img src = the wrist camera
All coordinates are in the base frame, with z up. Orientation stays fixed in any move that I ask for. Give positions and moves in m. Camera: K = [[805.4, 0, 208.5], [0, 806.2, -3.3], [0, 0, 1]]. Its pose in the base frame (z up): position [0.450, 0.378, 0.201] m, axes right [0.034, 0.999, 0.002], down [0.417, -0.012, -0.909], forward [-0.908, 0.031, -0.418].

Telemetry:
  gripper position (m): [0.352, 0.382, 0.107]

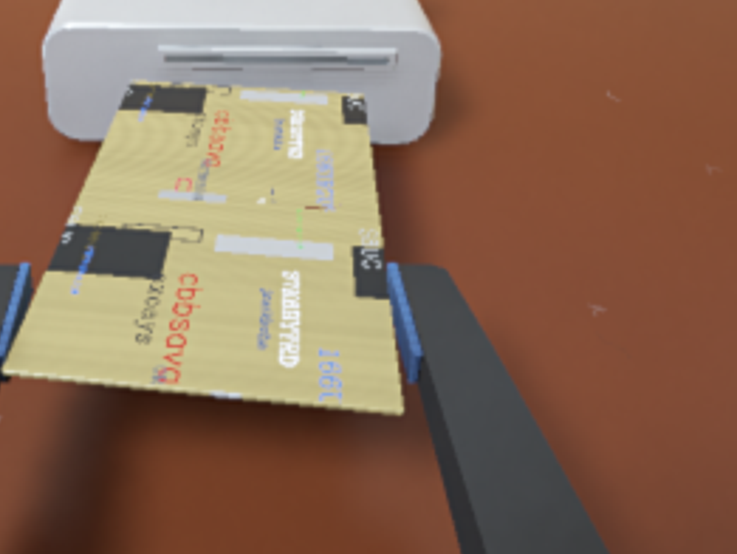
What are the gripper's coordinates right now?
[0.352, 0.382, 0.107]
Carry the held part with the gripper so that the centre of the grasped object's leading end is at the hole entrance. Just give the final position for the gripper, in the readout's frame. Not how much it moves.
[0.339, 0.391, 0.107]
